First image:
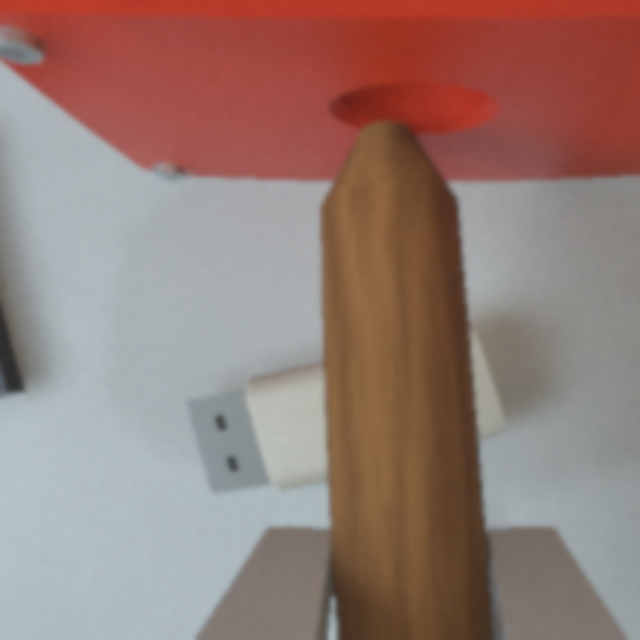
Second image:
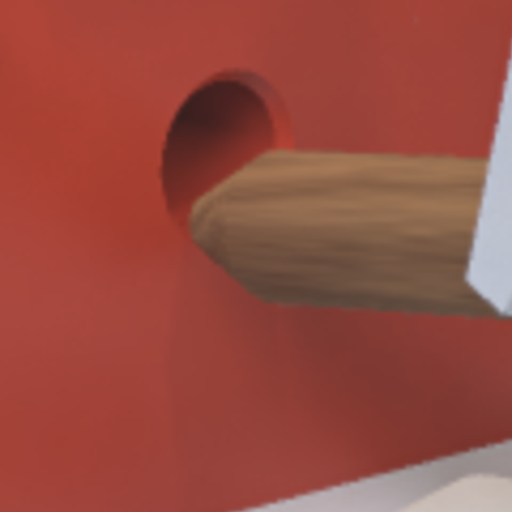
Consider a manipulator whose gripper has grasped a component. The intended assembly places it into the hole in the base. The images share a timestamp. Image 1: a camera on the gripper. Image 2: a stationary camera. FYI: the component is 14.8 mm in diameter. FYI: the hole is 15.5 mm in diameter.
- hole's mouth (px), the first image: [414, 111]
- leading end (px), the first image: [385, 131]
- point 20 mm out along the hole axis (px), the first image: [414, 303]
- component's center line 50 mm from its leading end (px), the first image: [412, 593]
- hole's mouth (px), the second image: [228, 160]
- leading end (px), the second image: [209, 223]
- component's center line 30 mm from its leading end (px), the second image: [452, 236]
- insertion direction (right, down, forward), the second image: [-0.54, -0.12, 0.83]
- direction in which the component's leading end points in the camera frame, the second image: [-0.58, 0.00, 0.82]
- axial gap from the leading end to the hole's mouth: 0.5 mm
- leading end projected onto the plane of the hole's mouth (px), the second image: [205, 222]
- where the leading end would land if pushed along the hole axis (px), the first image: [385, 126]

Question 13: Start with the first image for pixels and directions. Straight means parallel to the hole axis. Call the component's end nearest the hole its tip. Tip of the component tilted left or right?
Left

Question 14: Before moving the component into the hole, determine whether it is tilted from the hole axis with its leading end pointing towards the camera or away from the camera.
away

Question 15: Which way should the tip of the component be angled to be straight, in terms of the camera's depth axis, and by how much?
Toward the camera, 7°

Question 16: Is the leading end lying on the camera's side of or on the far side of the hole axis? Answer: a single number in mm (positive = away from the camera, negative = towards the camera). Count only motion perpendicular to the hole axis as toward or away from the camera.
5.8

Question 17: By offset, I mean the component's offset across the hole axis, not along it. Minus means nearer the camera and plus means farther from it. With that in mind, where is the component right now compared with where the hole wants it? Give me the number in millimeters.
+5.8 mm
